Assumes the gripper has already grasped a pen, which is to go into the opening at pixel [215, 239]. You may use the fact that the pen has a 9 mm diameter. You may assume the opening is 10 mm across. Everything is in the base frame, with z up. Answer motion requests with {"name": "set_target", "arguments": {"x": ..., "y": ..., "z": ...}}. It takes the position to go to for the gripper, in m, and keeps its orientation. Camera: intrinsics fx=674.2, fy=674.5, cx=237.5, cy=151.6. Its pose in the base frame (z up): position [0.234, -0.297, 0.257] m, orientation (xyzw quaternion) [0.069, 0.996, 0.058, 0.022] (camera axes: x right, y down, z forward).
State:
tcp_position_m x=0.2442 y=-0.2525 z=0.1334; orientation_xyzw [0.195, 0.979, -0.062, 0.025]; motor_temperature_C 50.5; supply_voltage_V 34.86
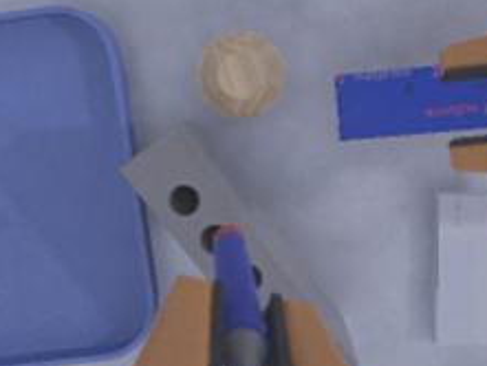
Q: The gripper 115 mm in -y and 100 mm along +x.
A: {"name": "set_target", "arguments": {"x": 0.3442, "y": -0.3675, "z": 0.1334}}
